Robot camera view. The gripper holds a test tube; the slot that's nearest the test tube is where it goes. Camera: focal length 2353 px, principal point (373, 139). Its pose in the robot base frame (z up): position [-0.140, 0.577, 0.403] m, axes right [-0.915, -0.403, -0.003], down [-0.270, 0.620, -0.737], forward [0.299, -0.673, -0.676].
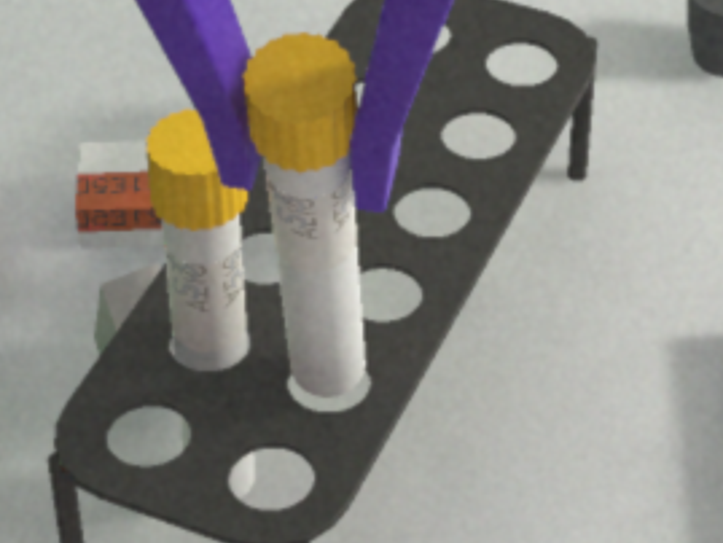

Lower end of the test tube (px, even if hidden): (328, 366)
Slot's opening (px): (329, 380)
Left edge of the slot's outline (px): (287, 381)
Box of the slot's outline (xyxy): [287, 349, 370, 411]
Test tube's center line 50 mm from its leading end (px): (315, 236)
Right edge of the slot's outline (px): (370, 379)
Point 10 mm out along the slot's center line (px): (328, 346)
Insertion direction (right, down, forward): [0.00, 0.74, 0.68]
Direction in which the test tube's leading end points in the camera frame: [0.03, 0.56, 0.83]
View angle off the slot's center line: 42°
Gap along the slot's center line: 3 mm
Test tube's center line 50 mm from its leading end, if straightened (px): (323, 188)
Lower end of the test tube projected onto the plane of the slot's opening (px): (328, 375)
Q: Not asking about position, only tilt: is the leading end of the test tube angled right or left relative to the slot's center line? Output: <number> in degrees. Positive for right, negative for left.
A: +2
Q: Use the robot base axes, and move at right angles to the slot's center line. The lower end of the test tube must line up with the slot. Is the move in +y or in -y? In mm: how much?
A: +y, 1 mm
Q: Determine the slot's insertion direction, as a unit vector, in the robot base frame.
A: [0.00, 0.00, -1.00]
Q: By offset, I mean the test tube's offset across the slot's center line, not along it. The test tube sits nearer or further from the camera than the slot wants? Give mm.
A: Further, 1 mm.
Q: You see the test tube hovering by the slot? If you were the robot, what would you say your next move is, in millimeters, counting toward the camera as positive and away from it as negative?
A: +1 mm
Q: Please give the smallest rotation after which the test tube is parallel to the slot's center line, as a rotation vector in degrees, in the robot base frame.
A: [13, 4, 0]
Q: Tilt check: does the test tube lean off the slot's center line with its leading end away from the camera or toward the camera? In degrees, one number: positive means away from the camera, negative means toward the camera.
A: +13
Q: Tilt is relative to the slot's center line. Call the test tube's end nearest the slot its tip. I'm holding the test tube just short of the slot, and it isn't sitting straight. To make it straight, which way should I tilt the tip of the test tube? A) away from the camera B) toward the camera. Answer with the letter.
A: B
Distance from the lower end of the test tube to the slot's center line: 1 mm
